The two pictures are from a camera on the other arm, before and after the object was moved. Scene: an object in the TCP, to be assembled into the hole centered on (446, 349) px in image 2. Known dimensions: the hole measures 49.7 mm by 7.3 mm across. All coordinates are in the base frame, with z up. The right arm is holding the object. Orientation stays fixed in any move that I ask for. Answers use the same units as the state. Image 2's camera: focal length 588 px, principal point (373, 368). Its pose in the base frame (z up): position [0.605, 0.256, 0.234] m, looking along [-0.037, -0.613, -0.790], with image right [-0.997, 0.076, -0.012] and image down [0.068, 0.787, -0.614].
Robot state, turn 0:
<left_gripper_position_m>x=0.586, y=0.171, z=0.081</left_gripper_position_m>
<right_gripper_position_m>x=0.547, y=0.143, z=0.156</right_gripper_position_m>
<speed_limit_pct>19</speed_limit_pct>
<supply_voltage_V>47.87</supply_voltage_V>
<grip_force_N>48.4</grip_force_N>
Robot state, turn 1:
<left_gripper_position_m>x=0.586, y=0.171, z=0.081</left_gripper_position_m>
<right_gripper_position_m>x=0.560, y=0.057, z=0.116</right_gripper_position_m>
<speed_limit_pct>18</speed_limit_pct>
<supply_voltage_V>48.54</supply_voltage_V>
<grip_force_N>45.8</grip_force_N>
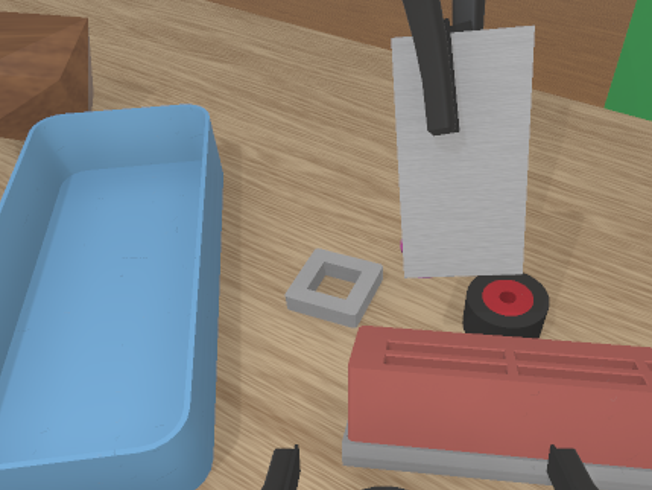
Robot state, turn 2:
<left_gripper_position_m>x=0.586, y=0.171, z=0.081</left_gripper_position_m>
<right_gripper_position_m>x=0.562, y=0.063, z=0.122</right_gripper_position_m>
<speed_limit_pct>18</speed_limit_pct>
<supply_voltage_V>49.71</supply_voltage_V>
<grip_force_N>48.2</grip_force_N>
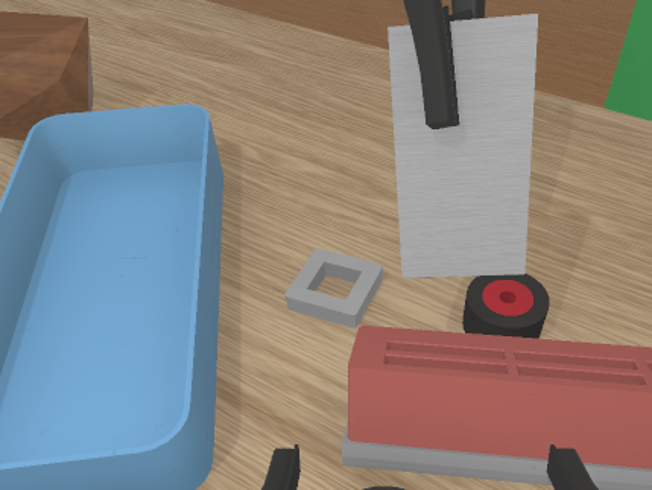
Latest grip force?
48.2 N
